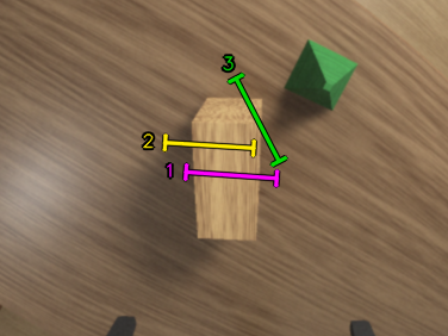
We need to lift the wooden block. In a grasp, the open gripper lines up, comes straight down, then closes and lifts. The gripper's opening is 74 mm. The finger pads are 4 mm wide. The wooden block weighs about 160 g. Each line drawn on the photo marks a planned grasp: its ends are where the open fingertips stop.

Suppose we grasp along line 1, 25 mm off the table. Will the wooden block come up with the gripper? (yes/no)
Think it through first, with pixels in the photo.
Open fingertips: (186, 172) and (276, 178)
Way in: clear.
The fingers overlap it by 42 mm from their tips.
Width at the pads: 44 mm
Once gripped, the pads press on it head-on.
Weight: about 160 g
Center of mass: (230, 166), 12 mm horizontally from the middle of where it's gripped
The pads can hold that.
Answer: yes
